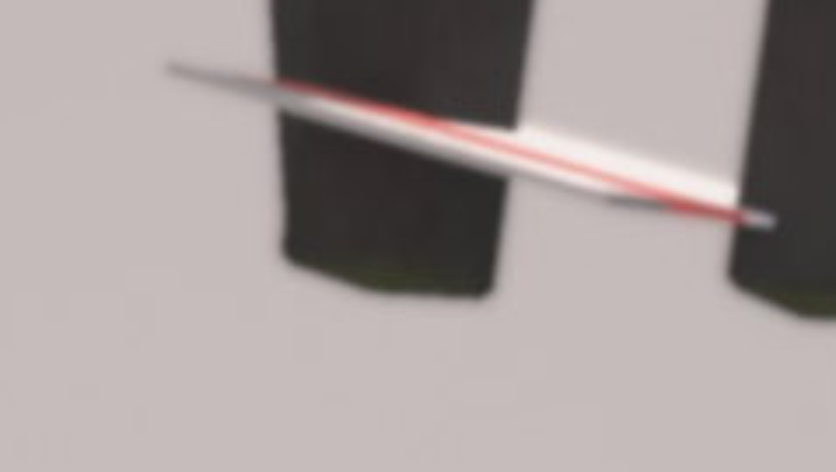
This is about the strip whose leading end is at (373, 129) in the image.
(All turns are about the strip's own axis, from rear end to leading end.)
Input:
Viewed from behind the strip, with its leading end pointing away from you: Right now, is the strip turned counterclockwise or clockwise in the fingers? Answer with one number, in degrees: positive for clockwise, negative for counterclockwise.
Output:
-12

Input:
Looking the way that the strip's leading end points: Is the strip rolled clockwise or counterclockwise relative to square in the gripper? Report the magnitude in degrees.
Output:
Counterclockwise, 12°

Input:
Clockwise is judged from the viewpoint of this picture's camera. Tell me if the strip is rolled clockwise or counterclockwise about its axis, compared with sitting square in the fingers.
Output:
Clockwise
